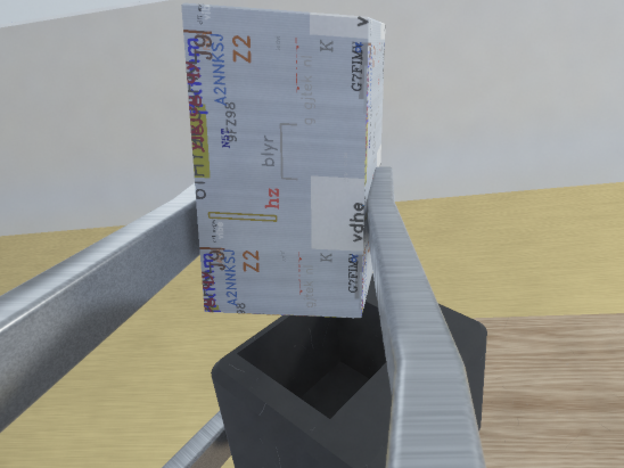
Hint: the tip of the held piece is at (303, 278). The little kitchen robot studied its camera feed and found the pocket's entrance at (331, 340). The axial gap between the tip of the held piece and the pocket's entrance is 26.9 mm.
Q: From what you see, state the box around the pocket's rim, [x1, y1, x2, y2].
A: [236, 285, 419, 419]

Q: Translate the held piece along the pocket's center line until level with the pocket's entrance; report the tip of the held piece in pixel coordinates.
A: (312, 347)

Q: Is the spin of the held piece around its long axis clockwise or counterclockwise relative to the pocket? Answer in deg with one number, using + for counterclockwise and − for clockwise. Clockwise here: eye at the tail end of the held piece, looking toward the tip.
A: 34.8

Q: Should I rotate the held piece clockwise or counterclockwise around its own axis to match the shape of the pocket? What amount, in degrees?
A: 34.8° clockwise

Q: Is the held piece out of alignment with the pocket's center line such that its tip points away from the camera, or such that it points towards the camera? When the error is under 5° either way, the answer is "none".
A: Towards

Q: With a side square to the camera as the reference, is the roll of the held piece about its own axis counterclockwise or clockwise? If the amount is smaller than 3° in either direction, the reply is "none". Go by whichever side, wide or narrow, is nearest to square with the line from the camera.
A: Clockwise

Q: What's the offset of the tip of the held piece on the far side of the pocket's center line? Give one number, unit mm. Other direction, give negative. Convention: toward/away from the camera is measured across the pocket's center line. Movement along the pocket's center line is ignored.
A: -1

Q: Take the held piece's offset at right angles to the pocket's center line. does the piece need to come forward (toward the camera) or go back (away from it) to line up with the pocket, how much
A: back, 1 mm

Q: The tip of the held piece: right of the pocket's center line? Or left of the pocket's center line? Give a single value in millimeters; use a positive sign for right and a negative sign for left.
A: -6

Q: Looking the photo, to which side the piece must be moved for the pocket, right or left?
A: Right

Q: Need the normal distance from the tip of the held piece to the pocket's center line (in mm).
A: 6

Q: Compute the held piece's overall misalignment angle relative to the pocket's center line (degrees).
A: 9.0
